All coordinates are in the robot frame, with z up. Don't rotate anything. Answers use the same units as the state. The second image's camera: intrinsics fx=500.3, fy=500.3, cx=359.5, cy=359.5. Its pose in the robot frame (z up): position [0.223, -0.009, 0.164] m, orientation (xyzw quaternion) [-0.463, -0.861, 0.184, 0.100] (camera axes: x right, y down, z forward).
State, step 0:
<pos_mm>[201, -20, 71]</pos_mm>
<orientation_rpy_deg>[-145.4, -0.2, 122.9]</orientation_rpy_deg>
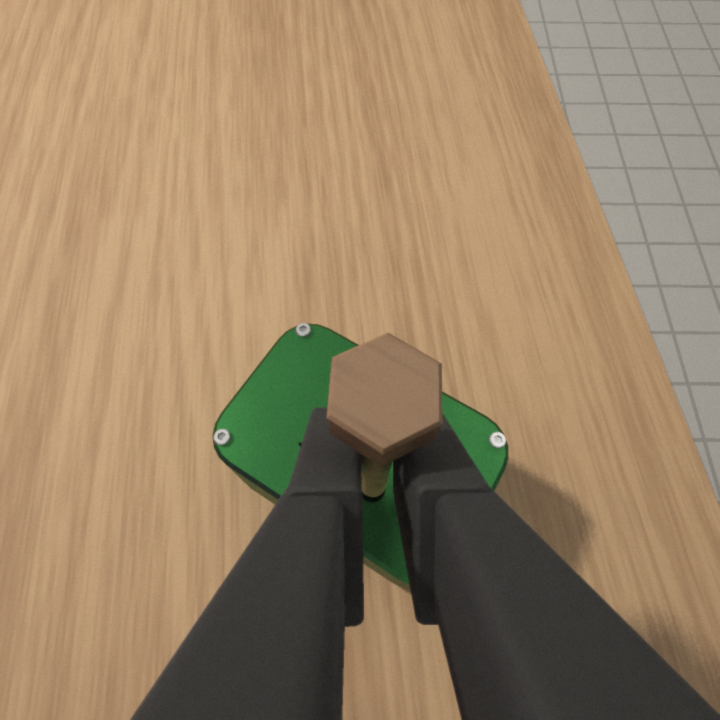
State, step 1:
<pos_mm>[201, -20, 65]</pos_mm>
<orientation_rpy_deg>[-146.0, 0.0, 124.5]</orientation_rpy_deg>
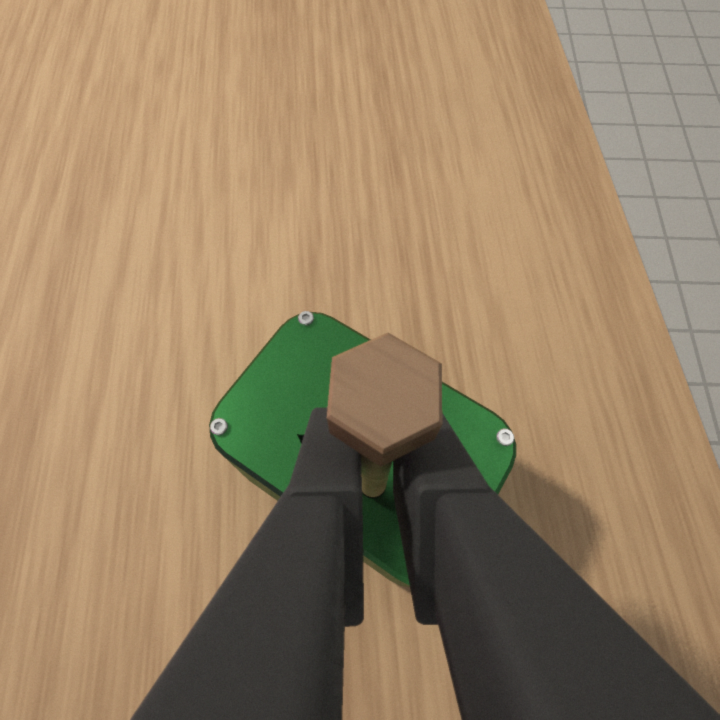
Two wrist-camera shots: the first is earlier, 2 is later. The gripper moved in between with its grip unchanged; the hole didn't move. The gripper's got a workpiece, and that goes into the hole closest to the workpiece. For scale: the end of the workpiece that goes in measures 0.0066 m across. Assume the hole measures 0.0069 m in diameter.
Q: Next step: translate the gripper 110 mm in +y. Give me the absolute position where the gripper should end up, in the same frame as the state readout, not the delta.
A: [201, 90, 65]

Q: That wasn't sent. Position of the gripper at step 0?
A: [201, -20, 71]
